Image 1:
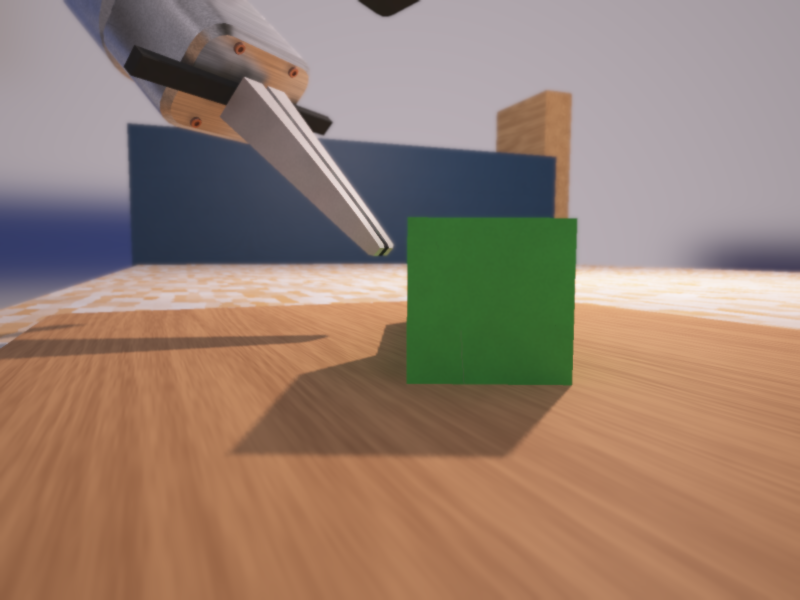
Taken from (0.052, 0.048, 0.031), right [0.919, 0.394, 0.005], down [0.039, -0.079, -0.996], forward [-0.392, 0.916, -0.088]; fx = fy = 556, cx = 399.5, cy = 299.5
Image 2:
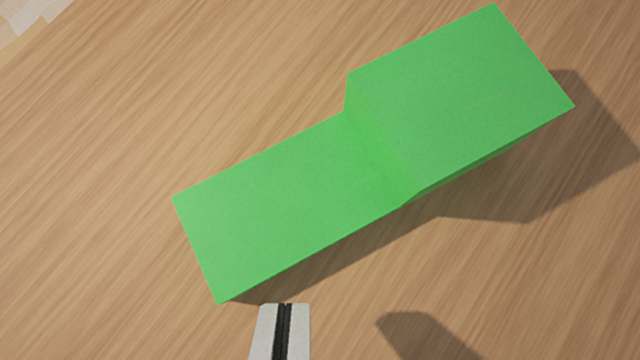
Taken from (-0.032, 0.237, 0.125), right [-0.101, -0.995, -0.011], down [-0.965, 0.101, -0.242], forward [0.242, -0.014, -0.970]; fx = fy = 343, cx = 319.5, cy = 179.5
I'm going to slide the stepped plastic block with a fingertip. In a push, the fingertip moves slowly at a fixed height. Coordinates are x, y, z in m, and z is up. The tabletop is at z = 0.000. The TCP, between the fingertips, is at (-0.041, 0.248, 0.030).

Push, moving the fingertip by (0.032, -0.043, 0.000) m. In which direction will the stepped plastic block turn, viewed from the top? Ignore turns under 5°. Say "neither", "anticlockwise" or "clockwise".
anticlockwise

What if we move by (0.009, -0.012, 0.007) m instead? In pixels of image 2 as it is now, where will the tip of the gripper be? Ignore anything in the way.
(328, 267)

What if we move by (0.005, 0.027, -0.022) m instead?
(210, 292)

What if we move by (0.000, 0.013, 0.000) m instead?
(234, 314)

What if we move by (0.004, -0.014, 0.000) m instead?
(337, 285)

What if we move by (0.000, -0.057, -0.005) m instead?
(493, 284)

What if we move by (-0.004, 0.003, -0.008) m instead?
(277, 323)
